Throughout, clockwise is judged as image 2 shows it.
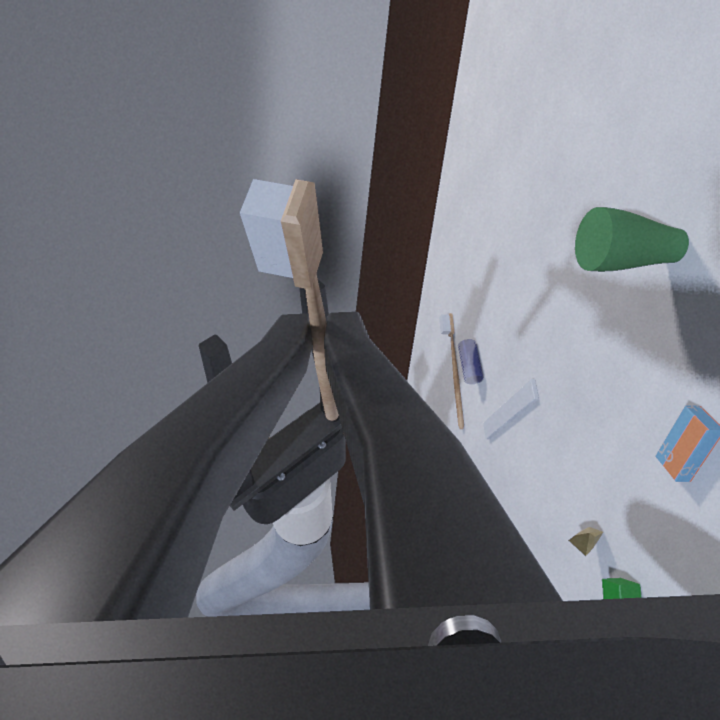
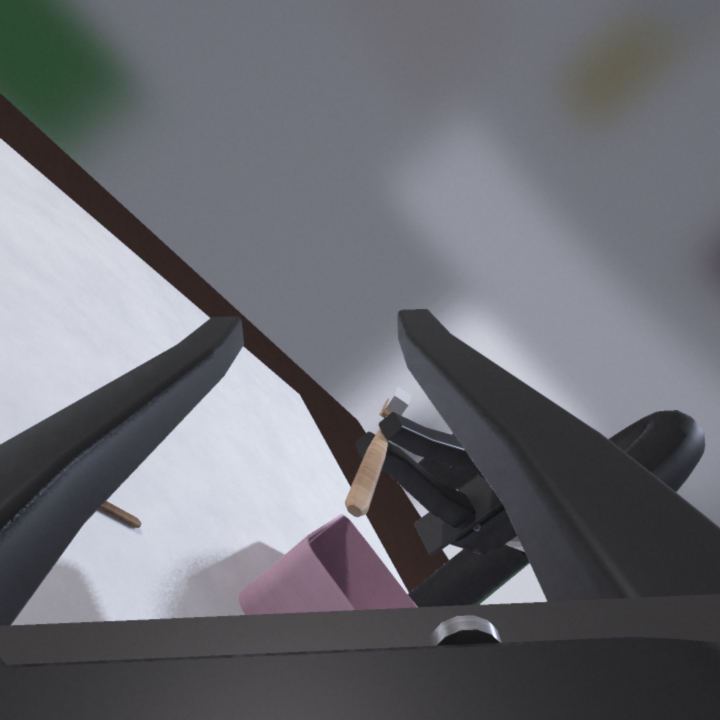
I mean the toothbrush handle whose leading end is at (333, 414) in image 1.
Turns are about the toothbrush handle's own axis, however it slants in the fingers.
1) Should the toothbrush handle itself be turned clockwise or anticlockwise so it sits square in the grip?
clockwise

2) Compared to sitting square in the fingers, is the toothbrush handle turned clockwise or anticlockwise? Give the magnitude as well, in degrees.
anticlockwise, 15°

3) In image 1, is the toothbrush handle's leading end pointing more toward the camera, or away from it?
away
